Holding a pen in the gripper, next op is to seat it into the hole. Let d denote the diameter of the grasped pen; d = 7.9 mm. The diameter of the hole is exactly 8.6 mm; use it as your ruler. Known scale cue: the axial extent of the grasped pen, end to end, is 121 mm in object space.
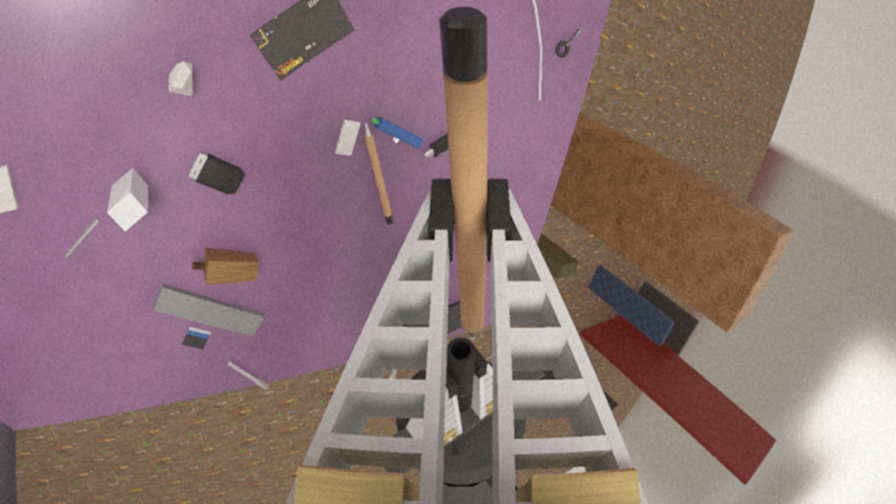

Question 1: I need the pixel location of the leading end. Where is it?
x=473, y=338
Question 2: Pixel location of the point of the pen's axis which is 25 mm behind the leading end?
x=472, y=305
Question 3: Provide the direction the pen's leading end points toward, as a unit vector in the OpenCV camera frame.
[0.05, 0.57, 0.82]
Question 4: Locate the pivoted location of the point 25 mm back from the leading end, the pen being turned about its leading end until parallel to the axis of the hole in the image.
x=474, y=306
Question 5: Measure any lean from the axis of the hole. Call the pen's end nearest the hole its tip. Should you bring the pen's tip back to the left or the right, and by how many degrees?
The left, 2°
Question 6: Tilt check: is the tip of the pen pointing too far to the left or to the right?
right
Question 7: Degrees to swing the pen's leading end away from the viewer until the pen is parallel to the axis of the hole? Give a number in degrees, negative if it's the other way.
1
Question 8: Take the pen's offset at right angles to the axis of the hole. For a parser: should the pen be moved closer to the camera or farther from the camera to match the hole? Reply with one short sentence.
It should be moved farther from the camera.
